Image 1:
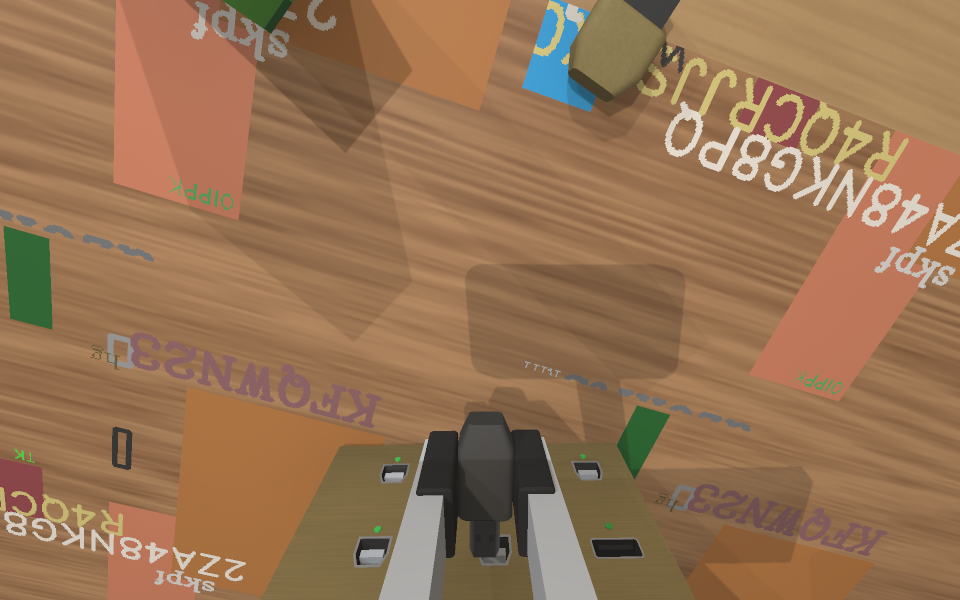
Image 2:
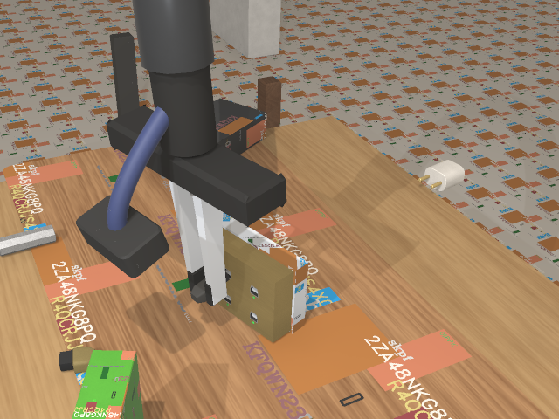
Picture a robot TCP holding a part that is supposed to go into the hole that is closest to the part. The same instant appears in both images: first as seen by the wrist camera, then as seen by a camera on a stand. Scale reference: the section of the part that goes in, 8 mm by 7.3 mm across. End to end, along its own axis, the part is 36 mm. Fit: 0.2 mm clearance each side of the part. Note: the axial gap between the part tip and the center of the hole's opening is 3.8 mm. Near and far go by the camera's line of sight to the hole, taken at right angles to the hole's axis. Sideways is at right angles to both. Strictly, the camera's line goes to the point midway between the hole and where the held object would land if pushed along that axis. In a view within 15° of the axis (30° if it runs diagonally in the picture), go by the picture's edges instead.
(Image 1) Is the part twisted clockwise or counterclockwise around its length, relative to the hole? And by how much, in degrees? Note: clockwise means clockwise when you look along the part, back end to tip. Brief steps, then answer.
Across its tip, its midline runs from [469, 546] to [499, 547]
Matched to the hole, that would run from [469, 547] to [499, 547]
So it's rolled about 0°
Answer: 0°

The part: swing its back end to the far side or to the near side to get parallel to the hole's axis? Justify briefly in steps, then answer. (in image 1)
If it were straight, the part would be seen about 39° from end-on
It's seen about 49° from end-on
Its back end leans 49 - 39 = 10° to the far side, so its tip points to the near side
Answer: near side

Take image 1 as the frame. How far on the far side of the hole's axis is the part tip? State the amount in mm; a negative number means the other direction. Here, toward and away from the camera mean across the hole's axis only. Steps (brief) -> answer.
Image 1: tip at [484, 547], hole at [494, 549]
Image 2: tip at [226, 274], hole at [227, 273]
Let g be the gap along the axis, d the offset away from image 1's camera, and s the offset to the right in image 1
s ≈ -2.6 mm
In image 1 it looks 0.5 mm out along the axis: 0.62 g + 0.78 d + 0.01 s = 0.5
In image 2 it looks 1.4 mm out along the axis: 0.85 g + 0.39 d + 0.36 s = 1.4
Solving: g = 3.8 mm, d = -2.4 mm
Answer: -2.4

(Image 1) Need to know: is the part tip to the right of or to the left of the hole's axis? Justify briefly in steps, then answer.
Tip at [484, 547], hole at [494, 549]
Gap along the axis ≈ 3.8 mm
Pushed straight in, it lands at [484, 557]
Its miss has a component of 9.6 px left
Scale that way ≈ 3.66 px/mm
Offset = 9.6 / 3.66 = 2.6 mm
Answer: left

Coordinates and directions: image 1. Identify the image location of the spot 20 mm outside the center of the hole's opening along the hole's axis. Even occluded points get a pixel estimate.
[493, 492]

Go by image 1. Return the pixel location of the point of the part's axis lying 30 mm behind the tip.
[485, 441]

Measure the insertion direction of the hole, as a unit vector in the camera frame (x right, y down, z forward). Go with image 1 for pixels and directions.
[0.02, 0.95, 0.31]

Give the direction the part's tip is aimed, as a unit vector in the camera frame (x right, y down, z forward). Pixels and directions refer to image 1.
[-0.01, 0.99, 0.13]

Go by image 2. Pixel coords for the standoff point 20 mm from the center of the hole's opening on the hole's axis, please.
[210, 283]

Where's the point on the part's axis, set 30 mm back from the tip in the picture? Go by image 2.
[199, 294]

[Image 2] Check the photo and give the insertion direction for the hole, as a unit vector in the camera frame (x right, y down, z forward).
[0.70, -0.37, 0.62]

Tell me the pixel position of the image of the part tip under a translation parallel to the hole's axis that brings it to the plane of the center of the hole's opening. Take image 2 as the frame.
[229, 272]
